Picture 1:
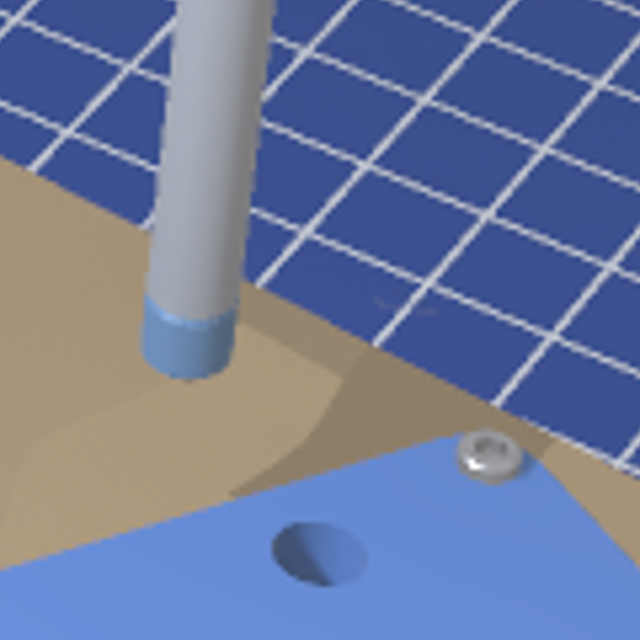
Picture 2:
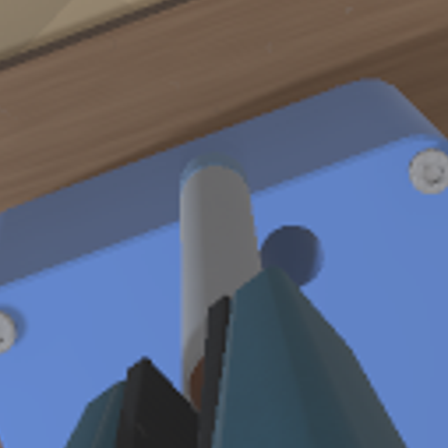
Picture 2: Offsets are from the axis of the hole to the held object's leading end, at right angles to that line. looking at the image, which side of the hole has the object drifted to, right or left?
left
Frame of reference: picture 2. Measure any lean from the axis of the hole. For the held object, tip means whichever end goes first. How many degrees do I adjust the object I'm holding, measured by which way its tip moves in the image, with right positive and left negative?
-3°
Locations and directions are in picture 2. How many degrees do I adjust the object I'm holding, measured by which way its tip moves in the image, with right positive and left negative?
-3°
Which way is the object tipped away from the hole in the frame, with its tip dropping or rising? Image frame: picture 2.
rising
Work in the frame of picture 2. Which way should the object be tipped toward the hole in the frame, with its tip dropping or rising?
dropping
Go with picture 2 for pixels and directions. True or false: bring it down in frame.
True
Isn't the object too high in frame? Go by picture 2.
Yes
